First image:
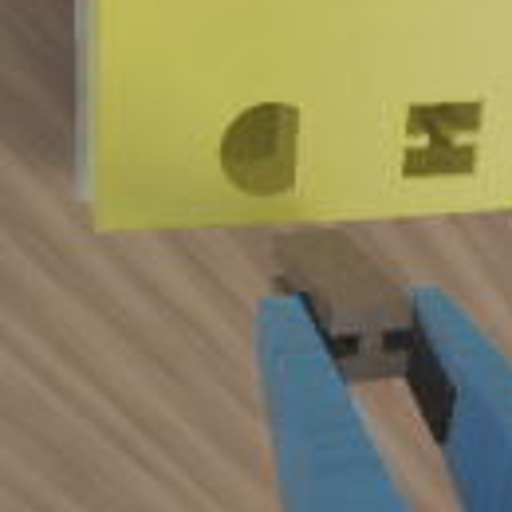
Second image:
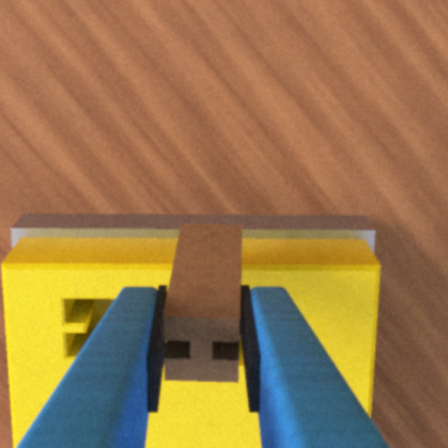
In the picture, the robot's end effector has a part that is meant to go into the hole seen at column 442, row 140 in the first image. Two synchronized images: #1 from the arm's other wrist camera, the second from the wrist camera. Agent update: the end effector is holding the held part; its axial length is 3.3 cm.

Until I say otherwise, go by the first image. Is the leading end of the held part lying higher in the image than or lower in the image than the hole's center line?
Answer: lower
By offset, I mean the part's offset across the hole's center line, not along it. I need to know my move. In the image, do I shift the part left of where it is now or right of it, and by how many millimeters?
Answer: Right of it, 22.8 mm
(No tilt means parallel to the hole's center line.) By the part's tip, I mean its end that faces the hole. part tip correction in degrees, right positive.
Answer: 2
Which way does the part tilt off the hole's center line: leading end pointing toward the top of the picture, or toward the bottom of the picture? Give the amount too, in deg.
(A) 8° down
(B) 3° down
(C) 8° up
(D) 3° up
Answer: A
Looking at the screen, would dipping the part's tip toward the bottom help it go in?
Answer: No
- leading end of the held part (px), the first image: [304, 264]
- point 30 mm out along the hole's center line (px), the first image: [511, 217]
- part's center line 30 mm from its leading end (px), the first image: [363, 334]
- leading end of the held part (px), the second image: [211, 251]
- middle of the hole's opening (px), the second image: [96, 329]
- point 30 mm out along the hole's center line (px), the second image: [70, 405]
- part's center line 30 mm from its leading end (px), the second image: [202, 338]
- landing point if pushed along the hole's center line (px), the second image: [211, 243]
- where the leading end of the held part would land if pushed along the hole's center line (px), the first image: [298, 251]
